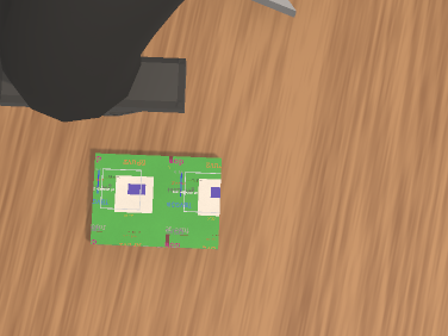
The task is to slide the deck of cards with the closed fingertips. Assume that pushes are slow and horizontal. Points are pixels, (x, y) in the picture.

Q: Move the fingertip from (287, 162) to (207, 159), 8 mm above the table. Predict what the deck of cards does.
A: It slides, and turns counterclockwise by about 10° (seen from above).

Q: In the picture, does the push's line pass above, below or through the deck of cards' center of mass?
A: Above it

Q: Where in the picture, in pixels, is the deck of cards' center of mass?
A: (157, 201)

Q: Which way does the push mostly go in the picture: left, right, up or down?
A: left
